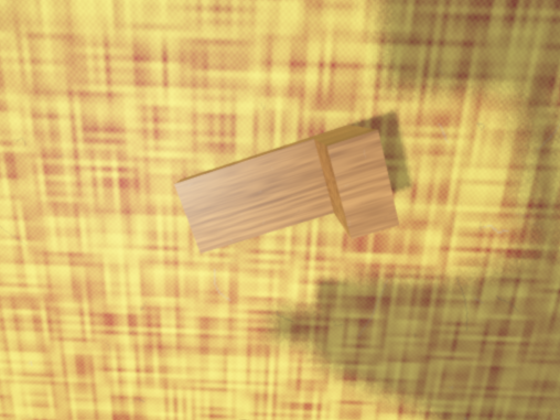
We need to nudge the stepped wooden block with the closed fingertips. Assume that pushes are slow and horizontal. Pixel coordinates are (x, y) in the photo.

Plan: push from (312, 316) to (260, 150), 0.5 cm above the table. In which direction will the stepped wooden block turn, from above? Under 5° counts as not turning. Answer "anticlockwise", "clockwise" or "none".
clockwise
